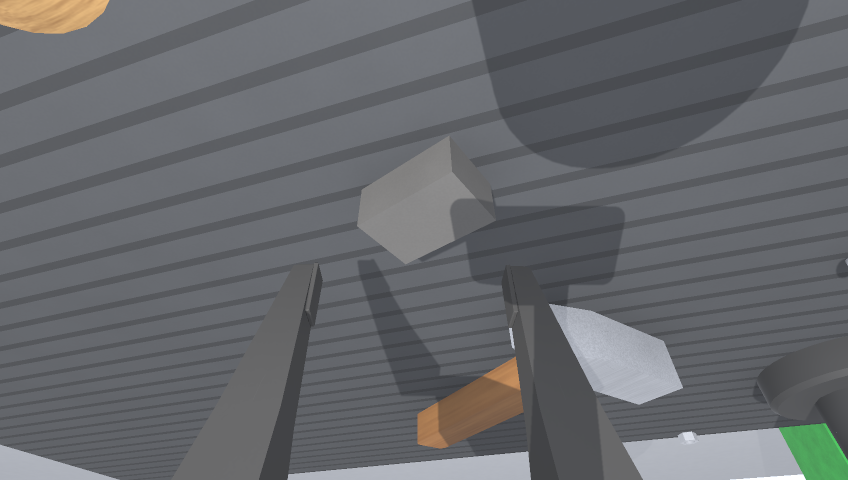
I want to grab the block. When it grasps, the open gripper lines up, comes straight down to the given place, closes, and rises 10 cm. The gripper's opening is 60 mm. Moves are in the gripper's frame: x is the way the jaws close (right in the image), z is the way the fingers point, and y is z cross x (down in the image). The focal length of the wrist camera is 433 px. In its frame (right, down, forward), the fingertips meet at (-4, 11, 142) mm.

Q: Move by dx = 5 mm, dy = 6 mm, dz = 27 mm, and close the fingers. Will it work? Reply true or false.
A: false
